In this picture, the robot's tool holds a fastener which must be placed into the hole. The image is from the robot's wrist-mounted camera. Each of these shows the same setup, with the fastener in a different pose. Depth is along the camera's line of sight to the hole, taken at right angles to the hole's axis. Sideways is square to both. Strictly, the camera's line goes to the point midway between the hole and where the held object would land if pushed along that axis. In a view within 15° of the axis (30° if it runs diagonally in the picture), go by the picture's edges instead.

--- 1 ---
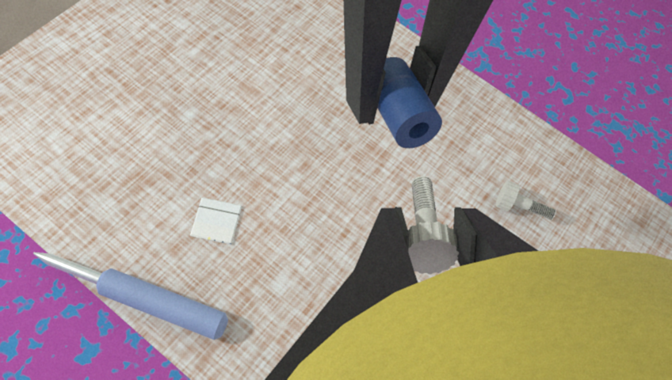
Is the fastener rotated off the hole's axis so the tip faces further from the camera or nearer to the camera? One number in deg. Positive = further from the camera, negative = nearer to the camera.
15
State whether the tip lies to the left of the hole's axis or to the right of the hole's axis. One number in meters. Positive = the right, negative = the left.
-0.0070
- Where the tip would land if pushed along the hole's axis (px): (396, 137)
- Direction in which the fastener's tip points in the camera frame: [0.01, -0.70, 0.71]

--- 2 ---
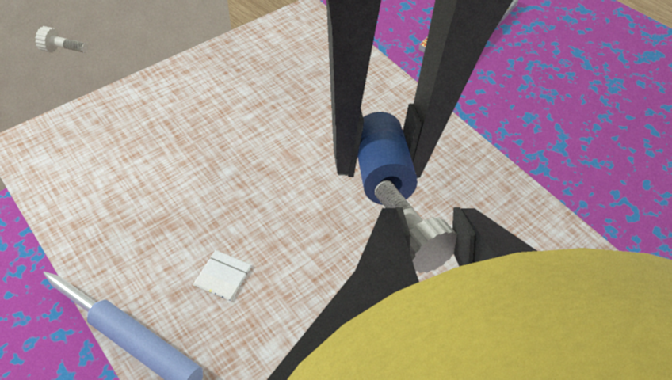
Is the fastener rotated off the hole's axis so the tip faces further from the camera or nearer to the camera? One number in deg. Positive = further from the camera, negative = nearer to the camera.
-7
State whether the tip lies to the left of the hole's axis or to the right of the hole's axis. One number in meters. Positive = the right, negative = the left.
-0.0023
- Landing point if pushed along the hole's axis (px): (382, 186)
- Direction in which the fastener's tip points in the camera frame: [-0.45, -0.61, 0.65]

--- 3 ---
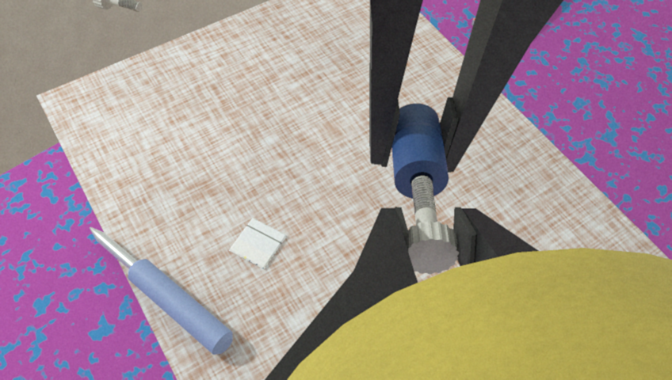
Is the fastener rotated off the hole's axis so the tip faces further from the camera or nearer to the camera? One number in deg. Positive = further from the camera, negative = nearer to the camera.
0
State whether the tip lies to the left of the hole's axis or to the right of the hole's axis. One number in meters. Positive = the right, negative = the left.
0.0000
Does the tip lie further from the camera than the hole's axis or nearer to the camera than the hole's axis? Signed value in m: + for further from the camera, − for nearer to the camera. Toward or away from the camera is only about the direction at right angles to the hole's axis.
0.0000
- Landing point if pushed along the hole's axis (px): (421, 180)
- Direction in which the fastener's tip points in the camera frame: [0.01, -0.70, 0.71]

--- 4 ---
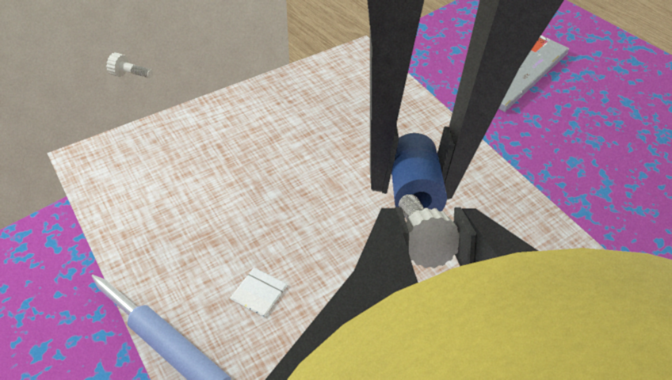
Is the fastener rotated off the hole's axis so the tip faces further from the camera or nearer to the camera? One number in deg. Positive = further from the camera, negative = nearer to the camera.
14
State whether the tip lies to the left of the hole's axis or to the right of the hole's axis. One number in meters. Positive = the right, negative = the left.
-0.0036
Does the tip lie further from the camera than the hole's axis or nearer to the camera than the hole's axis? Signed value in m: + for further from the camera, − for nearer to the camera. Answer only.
-0.0017
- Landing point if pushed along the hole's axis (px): (407, 197)
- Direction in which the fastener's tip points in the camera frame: [-0.12, -0.34, 0.93]
